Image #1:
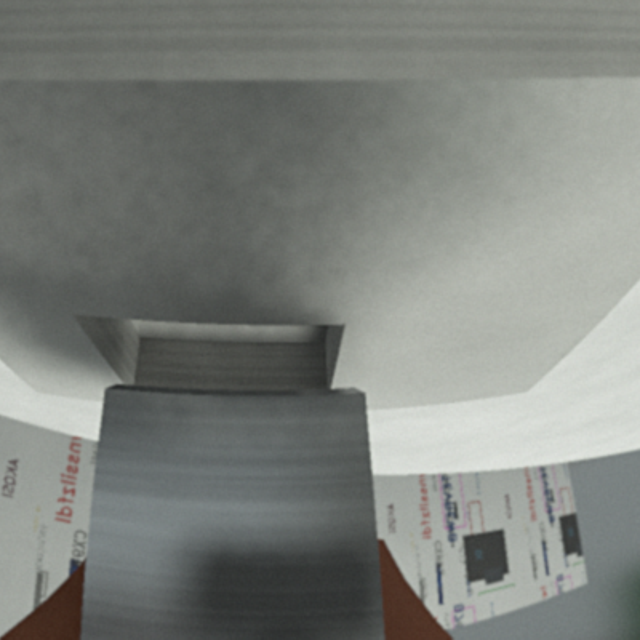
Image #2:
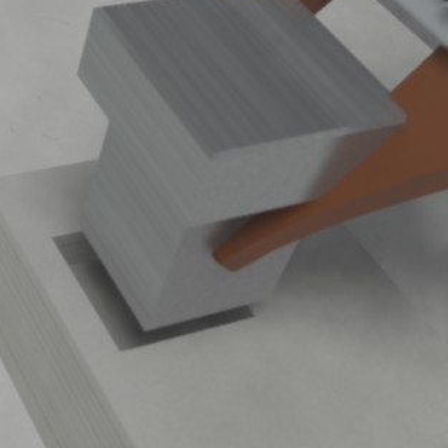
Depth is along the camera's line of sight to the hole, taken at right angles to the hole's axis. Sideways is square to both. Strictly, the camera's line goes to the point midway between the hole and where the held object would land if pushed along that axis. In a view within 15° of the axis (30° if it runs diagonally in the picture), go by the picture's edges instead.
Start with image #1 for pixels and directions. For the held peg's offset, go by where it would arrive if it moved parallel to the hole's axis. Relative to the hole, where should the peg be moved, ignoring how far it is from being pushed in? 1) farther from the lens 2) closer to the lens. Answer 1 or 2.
1

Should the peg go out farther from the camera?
Yes

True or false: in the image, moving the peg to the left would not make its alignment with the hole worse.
True

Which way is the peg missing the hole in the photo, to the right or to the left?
It's missing it to the right.
